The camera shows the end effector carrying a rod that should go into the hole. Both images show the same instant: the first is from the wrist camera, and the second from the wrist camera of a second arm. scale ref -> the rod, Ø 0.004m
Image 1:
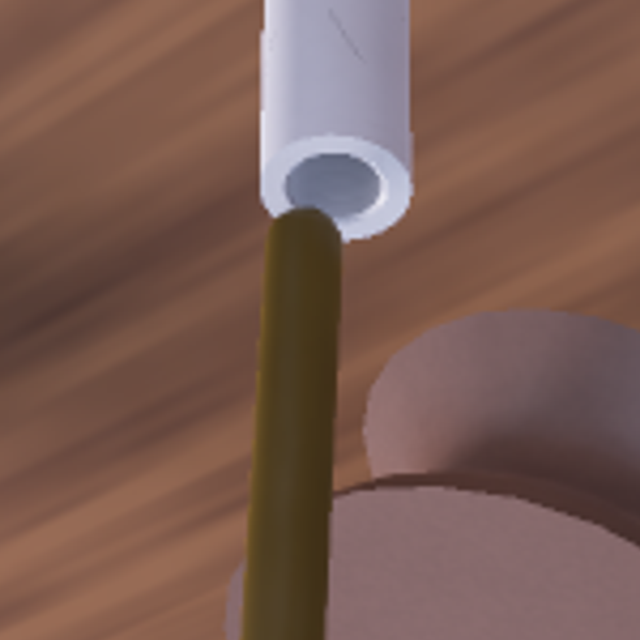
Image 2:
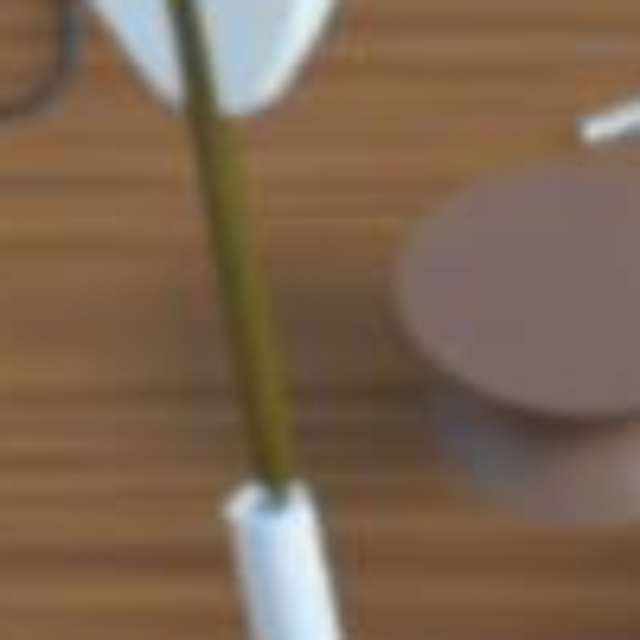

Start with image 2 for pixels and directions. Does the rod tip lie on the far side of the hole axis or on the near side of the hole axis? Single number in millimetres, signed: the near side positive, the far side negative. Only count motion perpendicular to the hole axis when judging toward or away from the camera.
+1.0

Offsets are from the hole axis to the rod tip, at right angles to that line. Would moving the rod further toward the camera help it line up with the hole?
No
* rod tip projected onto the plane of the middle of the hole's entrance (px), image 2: (281, 504)
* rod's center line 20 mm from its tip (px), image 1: (289, 530)
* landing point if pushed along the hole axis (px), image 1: (306, 195)
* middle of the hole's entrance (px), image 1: (335, 189)
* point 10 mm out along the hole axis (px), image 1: (334, 337)
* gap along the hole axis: 1.5 mm

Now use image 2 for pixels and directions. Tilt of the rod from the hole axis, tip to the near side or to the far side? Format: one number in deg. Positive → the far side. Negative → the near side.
+1
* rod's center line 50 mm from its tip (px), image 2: (190, 8)

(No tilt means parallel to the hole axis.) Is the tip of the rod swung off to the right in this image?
No.

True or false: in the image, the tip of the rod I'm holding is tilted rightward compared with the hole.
False
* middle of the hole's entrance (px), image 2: (267, 502)
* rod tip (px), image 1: (306, 216)
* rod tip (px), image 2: (278, 491)
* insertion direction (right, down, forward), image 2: [0.22, 0.88, 0.42]
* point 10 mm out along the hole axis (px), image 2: (247, 413)

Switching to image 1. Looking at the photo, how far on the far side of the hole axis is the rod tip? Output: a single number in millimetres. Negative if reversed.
+0.5
